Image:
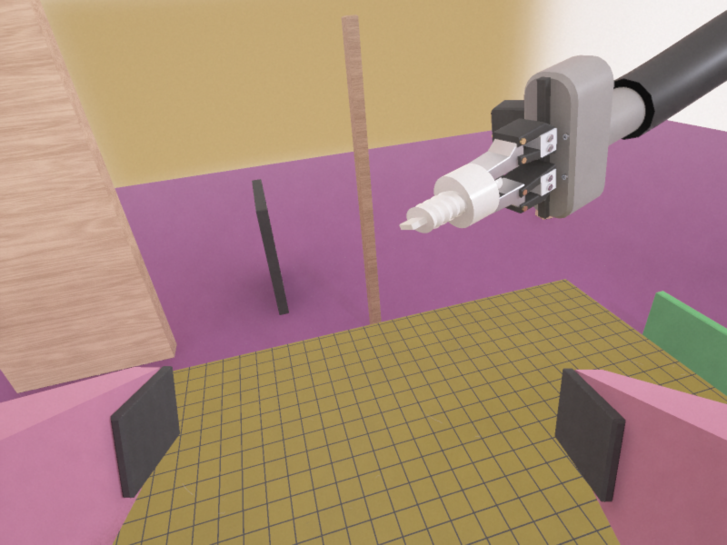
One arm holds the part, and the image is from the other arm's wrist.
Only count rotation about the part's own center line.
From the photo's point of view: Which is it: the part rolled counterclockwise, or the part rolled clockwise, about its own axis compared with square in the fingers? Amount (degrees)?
Counterclockwise, 21.9°

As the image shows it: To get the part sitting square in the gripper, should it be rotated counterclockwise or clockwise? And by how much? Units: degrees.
Clockwise, 21.9°

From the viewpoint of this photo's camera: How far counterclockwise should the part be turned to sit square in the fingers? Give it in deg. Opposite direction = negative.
-21.9

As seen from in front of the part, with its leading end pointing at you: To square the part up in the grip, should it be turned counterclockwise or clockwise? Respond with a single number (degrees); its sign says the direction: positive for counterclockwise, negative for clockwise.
-21.9
